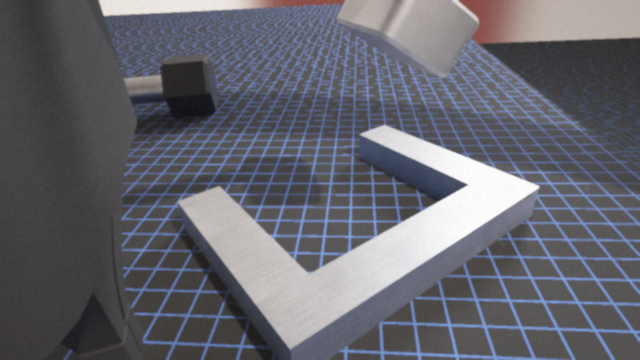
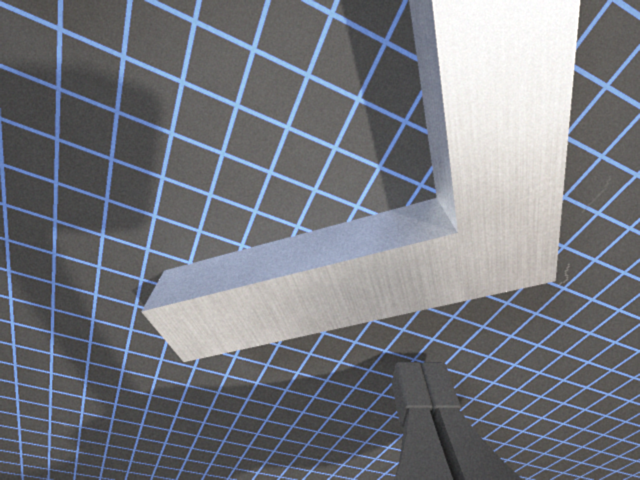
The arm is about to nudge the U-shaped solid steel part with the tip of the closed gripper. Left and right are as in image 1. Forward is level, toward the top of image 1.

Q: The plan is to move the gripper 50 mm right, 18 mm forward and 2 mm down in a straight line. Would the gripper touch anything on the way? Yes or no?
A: Yes
